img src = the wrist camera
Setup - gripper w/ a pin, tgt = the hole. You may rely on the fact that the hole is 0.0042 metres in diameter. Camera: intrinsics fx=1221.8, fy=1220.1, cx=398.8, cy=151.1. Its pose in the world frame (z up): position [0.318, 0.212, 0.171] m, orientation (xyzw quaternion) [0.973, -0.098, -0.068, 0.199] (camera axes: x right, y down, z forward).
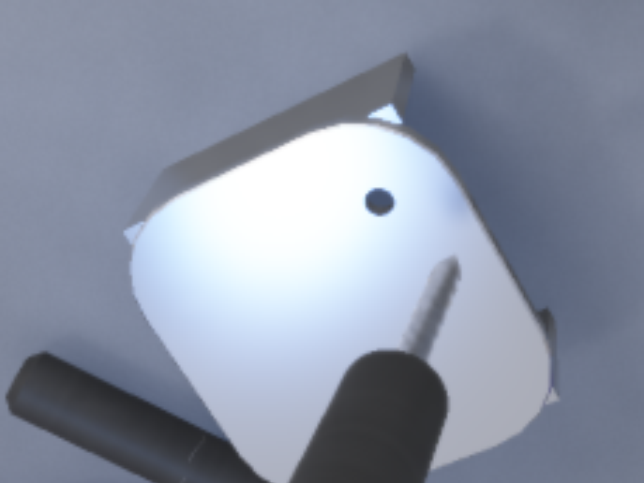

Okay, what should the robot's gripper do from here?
Swing the pin's tail end 7° right and 3° away from the camera, pivoting on its tip. Shift the pin 11.1 mm left and 3.2 mm toward the camera. Then slide it straight in.
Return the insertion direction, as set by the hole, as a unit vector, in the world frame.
[0.00, 0.00, -1.00]
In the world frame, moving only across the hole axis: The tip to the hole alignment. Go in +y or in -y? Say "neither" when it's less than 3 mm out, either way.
+y
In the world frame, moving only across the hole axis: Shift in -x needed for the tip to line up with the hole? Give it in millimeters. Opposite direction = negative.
9.2
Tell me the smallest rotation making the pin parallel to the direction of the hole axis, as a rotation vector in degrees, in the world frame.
[6, 6, 0]
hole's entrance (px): (379, 202)
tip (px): (454, 255)
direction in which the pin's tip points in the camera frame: [0.21, -0.32, 0.92]
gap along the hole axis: 5.4 mm
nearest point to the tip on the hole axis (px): (374, 220)
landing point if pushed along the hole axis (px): (456, 236)
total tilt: 8°
